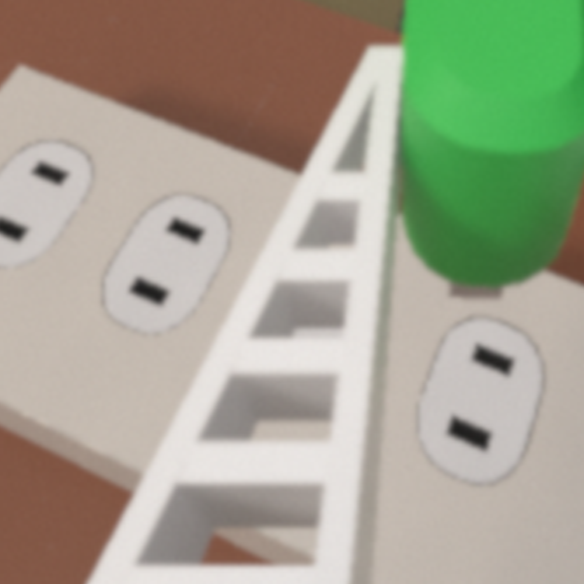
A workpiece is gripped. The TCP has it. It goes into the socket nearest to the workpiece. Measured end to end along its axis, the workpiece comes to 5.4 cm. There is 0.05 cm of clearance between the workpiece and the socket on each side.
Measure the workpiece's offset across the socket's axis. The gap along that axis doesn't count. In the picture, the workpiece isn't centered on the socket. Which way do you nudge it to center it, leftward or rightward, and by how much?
Rightward, 2.4 mm
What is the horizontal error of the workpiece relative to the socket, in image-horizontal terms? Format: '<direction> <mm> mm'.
left 2.4 mm
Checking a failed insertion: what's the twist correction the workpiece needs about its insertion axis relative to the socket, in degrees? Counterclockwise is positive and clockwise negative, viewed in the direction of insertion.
-20°
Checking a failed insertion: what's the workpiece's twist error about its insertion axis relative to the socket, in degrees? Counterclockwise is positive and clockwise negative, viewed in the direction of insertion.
20°
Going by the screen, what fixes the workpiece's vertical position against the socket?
Bring it higher
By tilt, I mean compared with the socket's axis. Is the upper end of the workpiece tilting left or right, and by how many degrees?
Right, 2 degrees
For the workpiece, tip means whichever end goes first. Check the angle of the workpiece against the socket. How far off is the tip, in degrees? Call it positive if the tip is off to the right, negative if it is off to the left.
-2°
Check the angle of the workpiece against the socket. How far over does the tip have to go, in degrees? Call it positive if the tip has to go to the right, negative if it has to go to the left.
+2°
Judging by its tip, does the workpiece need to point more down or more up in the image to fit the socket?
down
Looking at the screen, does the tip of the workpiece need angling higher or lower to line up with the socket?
Lower
